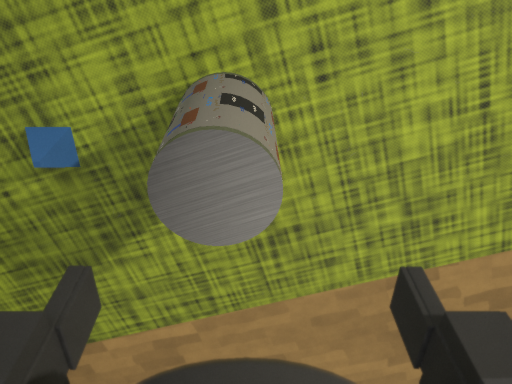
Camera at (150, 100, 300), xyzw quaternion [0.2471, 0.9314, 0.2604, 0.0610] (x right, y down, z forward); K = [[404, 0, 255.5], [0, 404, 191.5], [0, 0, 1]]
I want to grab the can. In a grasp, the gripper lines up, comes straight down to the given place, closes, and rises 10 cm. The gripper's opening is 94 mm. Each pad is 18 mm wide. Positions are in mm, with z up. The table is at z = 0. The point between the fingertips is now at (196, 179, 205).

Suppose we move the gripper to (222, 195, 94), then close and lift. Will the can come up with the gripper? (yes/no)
yes
